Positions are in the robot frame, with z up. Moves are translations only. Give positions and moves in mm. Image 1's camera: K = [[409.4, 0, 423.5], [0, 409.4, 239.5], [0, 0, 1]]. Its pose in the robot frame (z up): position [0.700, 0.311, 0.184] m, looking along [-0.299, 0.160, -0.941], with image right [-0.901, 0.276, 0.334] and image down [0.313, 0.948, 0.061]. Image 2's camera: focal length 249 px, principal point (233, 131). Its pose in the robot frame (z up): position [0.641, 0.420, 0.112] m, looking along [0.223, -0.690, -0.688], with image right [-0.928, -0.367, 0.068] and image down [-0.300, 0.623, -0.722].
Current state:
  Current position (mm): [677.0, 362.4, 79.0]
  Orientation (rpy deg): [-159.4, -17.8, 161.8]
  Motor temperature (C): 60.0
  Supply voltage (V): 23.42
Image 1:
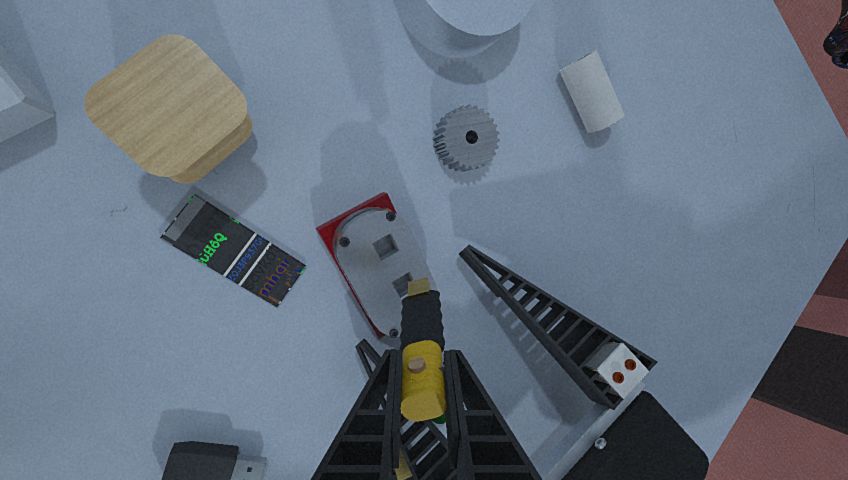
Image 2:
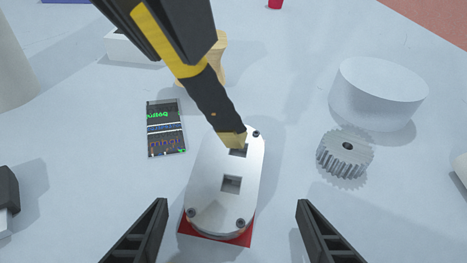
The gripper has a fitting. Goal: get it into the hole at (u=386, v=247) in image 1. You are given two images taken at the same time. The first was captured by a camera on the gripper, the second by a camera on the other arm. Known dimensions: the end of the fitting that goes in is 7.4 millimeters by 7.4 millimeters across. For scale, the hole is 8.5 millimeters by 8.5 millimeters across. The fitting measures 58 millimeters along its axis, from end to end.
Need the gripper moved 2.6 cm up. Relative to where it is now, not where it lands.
[0.0, 0.0, 26.0]
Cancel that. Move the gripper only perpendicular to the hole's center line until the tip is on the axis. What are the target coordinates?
[679.7, 351.2, 81.0]
